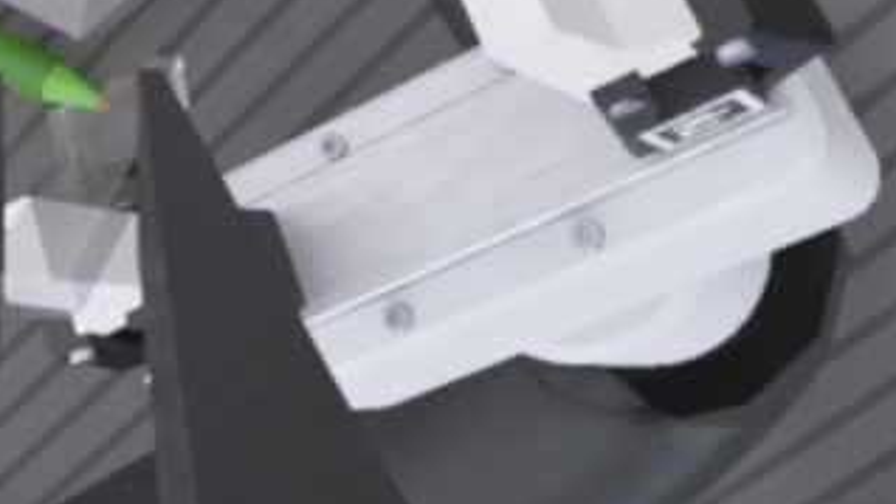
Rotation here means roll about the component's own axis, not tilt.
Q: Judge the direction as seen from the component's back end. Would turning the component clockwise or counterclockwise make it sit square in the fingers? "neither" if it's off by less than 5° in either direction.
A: Clockwise
